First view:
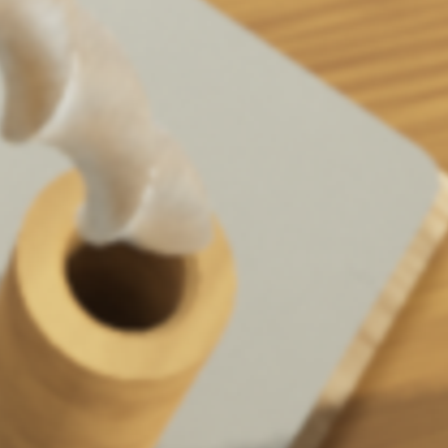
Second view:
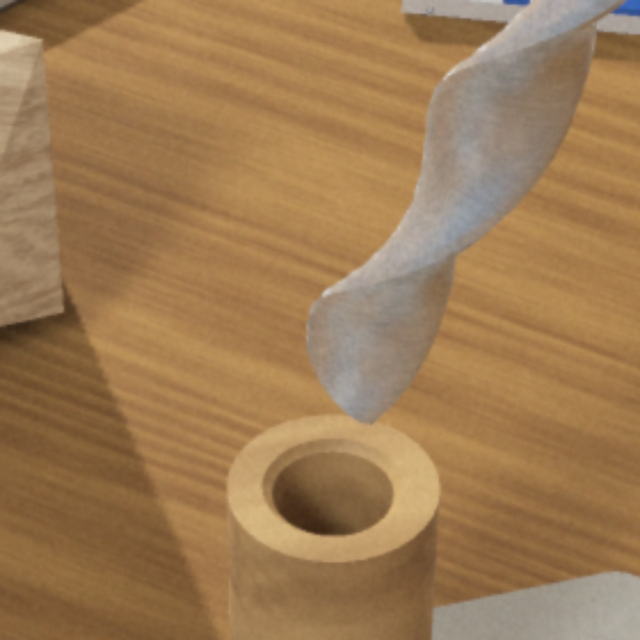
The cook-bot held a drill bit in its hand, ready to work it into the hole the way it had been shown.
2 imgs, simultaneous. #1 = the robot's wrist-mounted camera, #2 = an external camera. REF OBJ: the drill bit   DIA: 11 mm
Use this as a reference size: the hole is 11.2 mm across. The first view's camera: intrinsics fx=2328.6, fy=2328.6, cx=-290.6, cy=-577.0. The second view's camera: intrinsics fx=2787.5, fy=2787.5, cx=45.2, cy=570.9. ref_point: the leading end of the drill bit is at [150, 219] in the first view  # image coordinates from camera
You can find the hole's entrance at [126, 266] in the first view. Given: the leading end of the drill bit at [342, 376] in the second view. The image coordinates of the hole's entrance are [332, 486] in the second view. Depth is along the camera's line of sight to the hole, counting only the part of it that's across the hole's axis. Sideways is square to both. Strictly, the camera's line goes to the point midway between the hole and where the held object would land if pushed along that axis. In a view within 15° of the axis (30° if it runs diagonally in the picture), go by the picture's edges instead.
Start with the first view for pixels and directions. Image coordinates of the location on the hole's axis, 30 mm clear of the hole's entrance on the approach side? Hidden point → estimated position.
[191, 132]

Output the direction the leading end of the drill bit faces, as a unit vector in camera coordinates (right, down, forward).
[0.33, 0.53, 0.78]

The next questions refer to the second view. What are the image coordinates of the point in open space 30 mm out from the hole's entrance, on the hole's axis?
[337, 230]

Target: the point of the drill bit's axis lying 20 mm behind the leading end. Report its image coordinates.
[429, 230]

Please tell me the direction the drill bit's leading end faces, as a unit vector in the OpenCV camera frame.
[-0.28, 0.55, 0.79]

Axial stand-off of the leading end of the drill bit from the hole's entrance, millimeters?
13 mm

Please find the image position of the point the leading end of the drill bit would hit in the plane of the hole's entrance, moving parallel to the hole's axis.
[340, 483]

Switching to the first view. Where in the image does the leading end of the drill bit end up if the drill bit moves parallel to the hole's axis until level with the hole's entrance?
[123, 274]

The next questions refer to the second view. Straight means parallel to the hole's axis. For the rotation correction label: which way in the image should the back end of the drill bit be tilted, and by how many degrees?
Left, 20°

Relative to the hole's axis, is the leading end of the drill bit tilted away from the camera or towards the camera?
away

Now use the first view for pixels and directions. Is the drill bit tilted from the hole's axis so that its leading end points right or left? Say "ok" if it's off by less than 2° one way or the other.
right

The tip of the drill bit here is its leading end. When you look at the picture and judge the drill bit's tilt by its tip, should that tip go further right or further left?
The tip should go further left.
